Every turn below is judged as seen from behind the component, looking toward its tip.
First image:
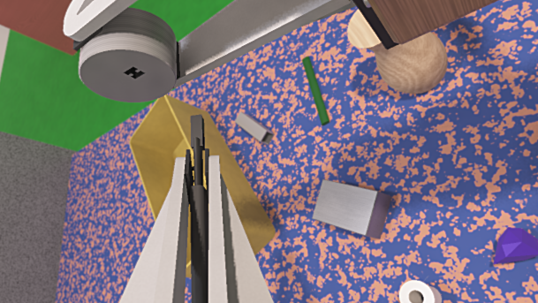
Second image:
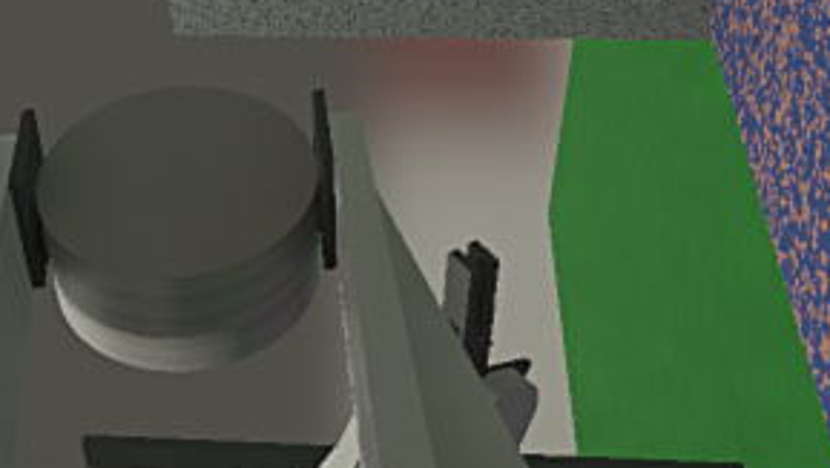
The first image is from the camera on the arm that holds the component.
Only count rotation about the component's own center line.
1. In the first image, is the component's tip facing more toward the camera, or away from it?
Away
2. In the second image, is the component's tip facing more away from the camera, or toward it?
Toward
